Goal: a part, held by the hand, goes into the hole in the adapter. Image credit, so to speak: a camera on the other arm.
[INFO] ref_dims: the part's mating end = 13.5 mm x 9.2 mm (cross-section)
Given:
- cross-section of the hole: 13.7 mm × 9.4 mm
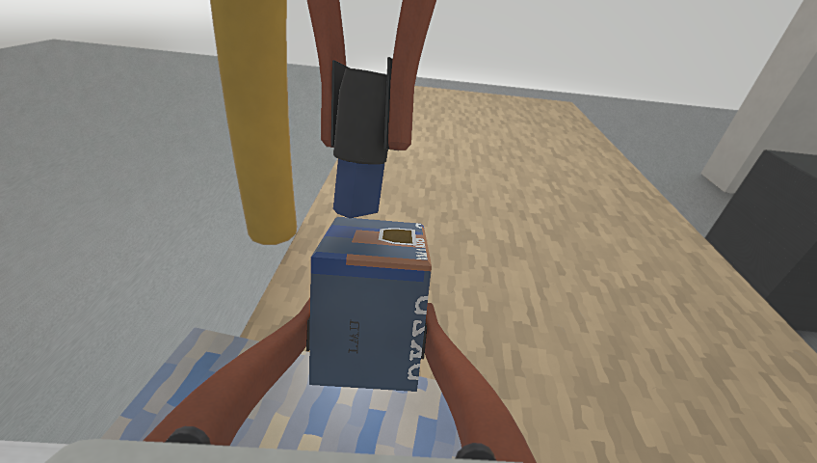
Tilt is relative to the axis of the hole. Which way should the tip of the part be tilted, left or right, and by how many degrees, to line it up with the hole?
Right, 4 degrees

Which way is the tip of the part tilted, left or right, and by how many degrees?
Left, 4 degrees

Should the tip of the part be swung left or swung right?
It should be swung right.

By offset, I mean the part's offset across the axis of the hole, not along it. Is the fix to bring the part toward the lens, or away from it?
Toward the lens, 2 mm.

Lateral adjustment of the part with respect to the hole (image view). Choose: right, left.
Right

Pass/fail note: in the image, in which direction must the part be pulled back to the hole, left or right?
Right
